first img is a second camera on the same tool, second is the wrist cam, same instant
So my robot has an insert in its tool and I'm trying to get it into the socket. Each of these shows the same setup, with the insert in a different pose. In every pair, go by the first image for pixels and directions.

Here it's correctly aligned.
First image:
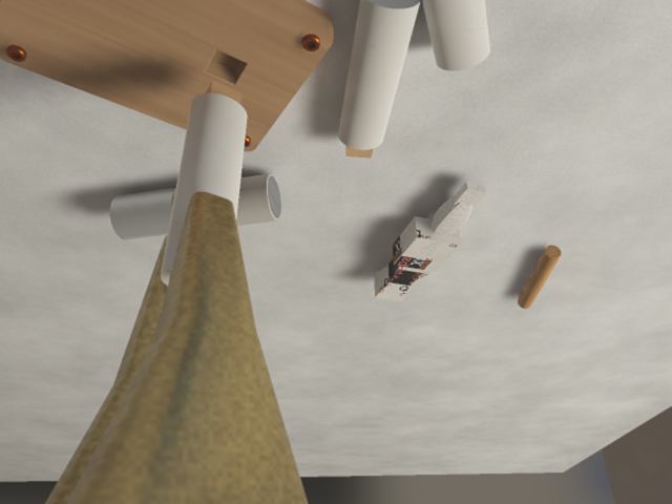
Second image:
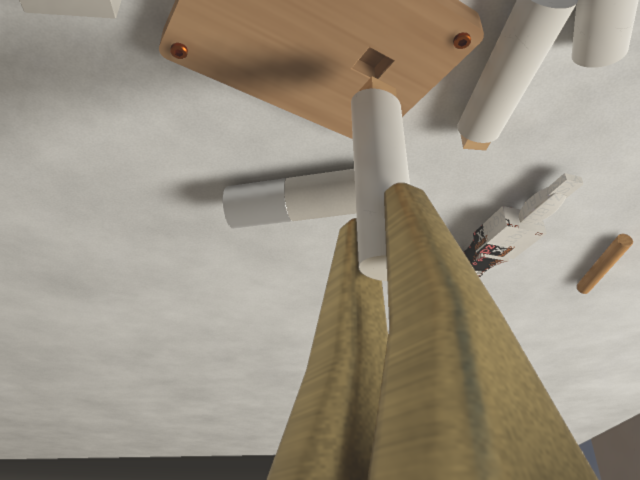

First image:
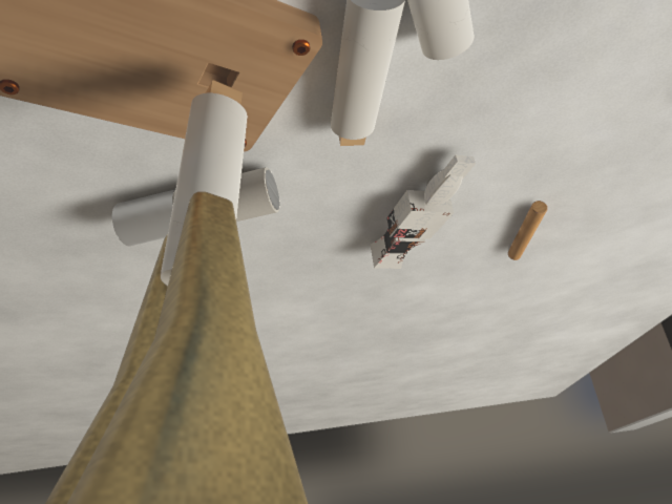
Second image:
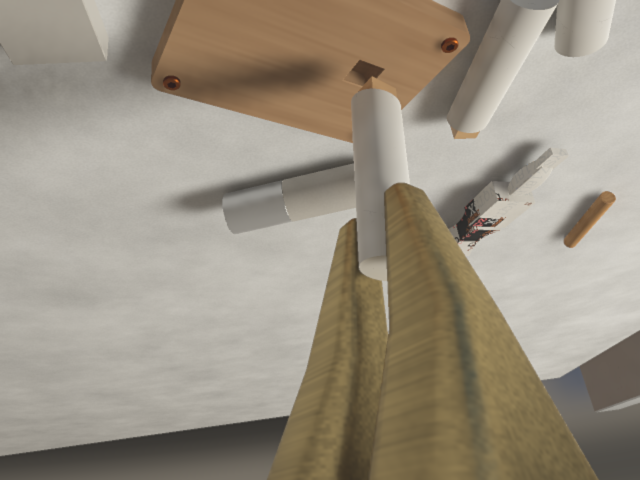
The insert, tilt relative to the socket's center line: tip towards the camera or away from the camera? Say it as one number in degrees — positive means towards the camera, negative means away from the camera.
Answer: -4
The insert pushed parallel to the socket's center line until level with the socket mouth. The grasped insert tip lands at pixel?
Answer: (220, 67)

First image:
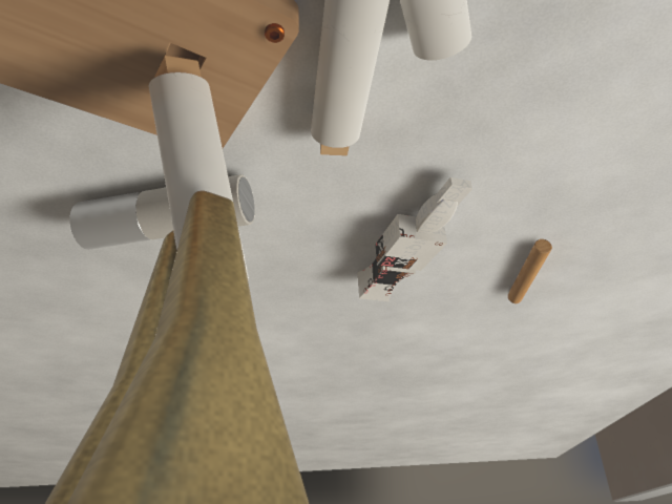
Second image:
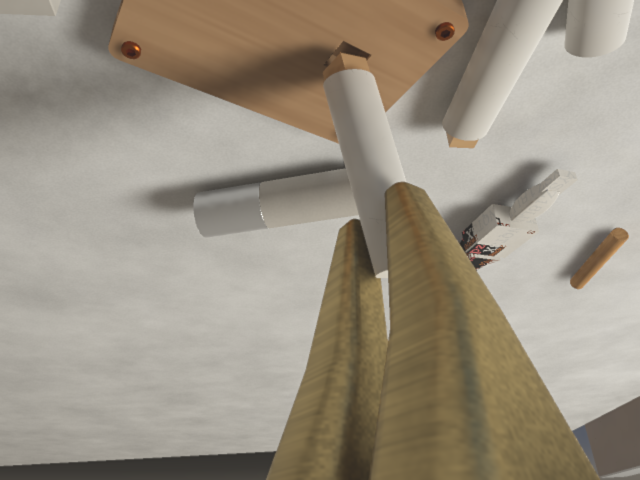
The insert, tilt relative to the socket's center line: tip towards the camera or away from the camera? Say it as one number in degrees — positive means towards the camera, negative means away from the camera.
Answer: 10
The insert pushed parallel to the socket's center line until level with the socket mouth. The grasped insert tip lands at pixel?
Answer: (176, 60)
